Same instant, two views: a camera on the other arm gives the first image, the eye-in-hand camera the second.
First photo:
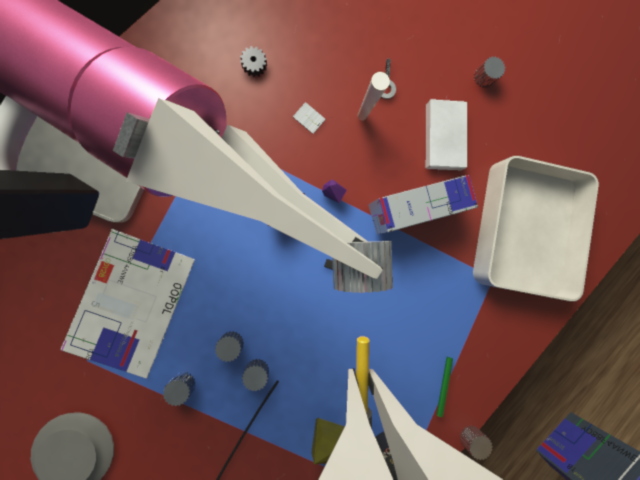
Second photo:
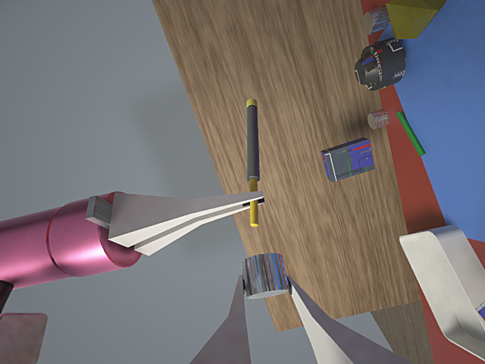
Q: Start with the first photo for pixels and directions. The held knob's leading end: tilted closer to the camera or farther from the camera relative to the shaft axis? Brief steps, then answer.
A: If it were straight, the held knob would be seen about 72° from end-on
It's seen about 81° from end-on
Its rear end leans 81 - 72 = 9° farther from the camera, so its leading end points closer to the camera
So: Closer

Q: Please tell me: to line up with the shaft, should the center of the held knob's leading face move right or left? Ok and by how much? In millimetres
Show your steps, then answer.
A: Leading end at (362, 287), shaft at (363, 338)
Gap along the axis ≈ 24.1 mm
Pushed straight on, it lands at (361, 334)
Its miss has a component of 1.5 px left
Scale that way ≈ 2.08 px/mm
Offset = 1.5 / 2.08 = 0.7 mm
So: Right, 0.7 mm

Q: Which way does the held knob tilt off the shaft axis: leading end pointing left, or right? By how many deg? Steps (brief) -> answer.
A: Leading end at (362, 287)
20 mm back along its center line: (361, 245)
If it were straight, that would be at (363, 246)
The difference has a component of 2.6 px left
At about 2.13 px/mm, that's 2.6 / 2.13 = 1.2 mm
Its rear end leans asin(1.2 / 20) = 3° that way, so its leading end points right
So: Right, 3 degrees

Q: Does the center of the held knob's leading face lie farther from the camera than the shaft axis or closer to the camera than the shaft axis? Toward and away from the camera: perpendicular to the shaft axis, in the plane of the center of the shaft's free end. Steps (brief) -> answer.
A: The first photo: leading end at (362, 287), shaft at (363, 338)
The second photo: leading end at (261, 259), shaft at (254, 225)
Let g be the gap along the axis, d the offset away from the first photo's camera, and s the offset to the right in the first photo
s ≈ -0.7 mm
In the first photo it looks 23.4 mm out along the axis: 0.89 g + 0.45 d = 23.4
In the second photo it looks 4.2 mm across the axis (right is positive): 1.0 d - 0.01 s = 4.2
Solving: g = 24.2 mm, d = 4.2 mm
So: Farther

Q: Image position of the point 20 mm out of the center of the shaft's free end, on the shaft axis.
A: (364, 298)

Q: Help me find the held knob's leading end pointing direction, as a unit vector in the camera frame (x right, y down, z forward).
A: [0.04, 1.00, 0.00]

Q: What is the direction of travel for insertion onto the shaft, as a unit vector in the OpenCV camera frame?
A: [0.00, 0.99, 0.16]

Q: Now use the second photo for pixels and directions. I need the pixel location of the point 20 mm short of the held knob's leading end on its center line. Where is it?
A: (267, 291)

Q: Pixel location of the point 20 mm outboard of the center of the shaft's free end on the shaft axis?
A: (255, 253)

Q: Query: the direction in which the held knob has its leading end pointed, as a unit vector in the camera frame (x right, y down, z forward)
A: [-0.15, -0.83, 0.54]

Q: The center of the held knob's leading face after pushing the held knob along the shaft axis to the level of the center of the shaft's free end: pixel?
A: (260, 225)

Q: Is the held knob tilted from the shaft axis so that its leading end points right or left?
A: Left

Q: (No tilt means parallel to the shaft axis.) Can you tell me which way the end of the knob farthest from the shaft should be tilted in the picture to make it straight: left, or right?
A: Left
